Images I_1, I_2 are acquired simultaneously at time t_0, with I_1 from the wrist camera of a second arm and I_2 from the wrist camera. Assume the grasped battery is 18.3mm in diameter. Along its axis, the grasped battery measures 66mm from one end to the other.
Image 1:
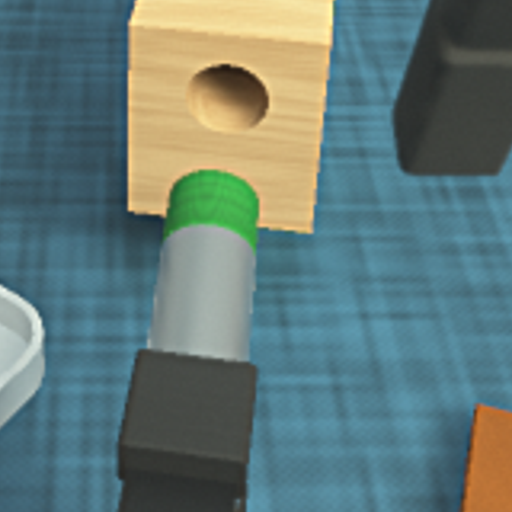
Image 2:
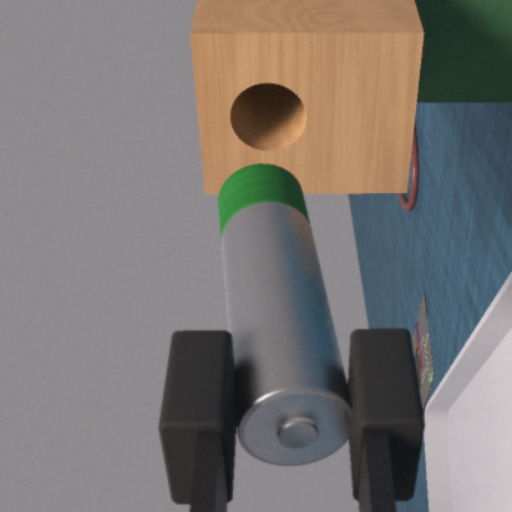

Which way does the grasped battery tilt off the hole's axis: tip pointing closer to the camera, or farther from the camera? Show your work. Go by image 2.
If it were straight, the grasped battery would be seen about 35° from end-on
It's seen about 33° from end-on
Its rear end leans 35 - 33 = 2° closer to the camera, so its tip points farther from the camera
Answer: Farther

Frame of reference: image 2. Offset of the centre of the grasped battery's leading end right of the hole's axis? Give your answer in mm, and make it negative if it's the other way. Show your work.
Tip at [260, 199], hole at [268, 118]
Gap along the axis ≈ 36.3 mm
Pushed straight in, it lands at [263, 114]
Its miss has a component of 4.5 px left
Scale that way ≈ 4.05 px/mm
Offset = 4.5 / 4.05 = 1.1 mm
Answer: -1.1

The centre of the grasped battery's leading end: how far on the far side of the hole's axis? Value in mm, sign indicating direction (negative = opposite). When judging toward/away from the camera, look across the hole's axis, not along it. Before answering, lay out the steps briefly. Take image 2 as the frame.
Image 2: tip at [260, 199], hole at [268, 118]
Image 1: tip at [213, 200], hole at [227, 99]
Let g be the gap along the axis, d the offset away from image 2's camera, and s the offset to the right in image 2
s ≈ -1.1 mm
In image 2 it looks 17.1 mm out along the axis: 0.49 g + 0.87 d = 17.1
In image 1 it looks 20.5 mm out along the axis: 0.59 g + 0.03 d + 0.81 s = 20.5
Solving: g = 36.3 mm, d = -0.8 mm
Answer: -0.8

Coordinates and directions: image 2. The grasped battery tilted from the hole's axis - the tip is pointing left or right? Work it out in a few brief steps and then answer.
Tip at [260, 199]
50 mm back along its center line: [286, 362]
If it were straight, that would be at [254, 371]
The difference has a component of 31.4 px right
At about 5.94 px/mm, that's 31.4 / 5.94 = 5.3 mm
Its rear end leans asin(5.3 / 50) = 6° that way, so its tip points left
Answer: Left
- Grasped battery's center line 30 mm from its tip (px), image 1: [201, 321]
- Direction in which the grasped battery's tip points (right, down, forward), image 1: [0.13, -0.58, 0.80]
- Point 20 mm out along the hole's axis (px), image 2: [267, 162]
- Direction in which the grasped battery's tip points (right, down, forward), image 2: [-0.13, -0.64, 0.75]
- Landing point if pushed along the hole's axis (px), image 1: [231, 95]

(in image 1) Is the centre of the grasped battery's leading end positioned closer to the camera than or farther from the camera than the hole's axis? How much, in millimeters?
Closer, 1.1 mm
